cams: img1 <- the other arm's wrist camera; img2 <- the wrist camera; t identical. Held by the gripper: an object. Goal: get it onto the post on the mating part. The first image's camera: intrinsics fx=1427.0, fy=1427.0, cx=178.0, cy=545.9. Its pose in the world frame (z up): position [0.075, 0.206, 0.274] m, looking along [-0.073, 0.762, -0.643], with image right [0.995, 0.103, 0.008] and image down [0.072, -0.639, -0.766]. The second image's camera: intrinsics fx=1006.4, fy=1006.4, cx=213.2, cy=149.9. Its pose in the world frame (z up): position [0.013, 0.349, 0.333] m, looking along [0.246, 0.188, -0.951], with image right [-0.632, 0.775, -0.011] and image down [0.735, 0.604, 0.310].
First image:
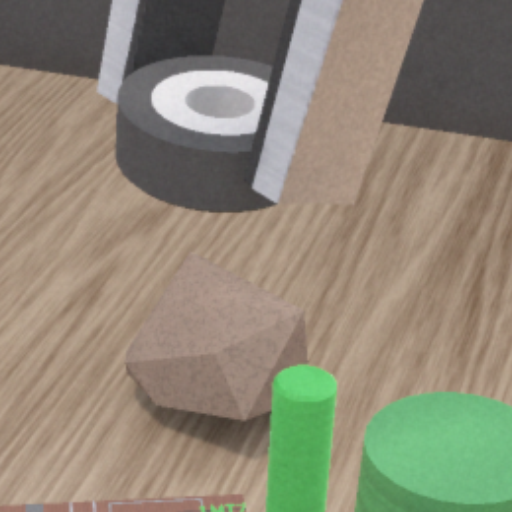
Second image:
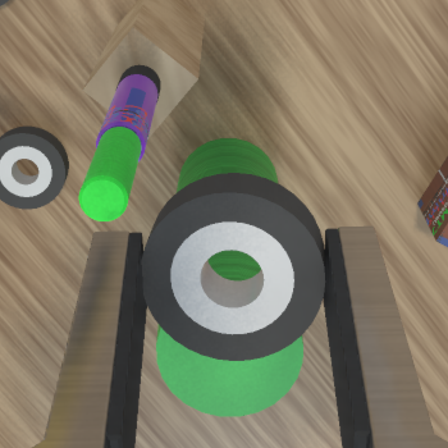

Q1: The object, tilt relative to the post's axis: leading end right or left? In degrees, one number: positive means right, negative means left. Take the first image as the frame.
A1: -3
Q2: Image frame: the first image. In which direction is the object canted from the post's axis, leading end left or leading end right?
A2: Left
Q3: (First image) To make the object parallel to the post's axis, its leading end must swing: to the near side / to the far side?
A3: Near side
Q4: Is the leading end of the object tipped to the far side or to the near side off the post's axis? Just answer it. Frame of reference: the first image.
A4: Far side
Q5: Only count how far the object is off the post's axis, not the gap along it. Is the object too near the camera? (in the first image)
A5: No
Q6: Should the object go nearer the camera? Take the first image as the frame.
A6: Yes
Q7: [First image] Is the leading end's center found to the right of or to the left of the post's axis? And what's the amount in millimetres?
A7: 14 mm left
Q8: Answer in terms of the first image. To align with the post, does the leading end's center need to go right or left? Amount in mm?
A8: 14 mm right
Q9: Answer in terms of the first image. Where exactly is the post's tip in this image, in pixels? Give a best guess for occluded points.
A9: [305, 380]
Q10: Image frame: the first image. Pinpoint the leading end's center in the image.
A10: [214, 163]
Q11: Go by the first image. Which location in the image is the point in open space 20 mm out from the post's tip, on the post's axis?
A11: [315, 249]
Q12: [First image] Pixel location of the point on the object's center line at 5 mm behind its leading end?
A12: [217, 130]
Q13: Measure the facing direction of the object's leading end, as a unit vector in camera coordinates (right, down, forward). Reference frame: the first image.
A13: [-0.06, 0.72, 0.69]
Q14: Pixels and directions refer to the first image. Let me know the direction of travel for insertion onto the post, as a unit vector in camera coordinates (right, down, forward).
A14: [-0.01, 0.77, 0.64]
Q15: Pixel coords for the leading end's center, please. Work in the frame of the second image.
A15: [236, 253]
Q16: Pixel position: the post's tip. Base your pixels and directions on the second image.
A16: [103, 200]
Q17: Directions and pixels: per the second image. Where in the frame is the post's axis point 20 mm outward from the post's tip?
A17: [88, 244]
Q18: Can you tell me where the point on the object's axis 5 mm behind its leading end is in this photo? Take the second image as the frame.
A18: [234, 267]
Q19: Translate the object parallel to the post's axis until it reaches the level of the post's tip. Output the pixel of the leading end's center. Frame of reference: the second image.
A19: [235, 202]
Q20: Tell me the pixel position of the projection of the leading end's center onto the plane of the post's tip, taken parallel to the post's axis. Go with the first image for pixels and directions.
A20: [211, 305]
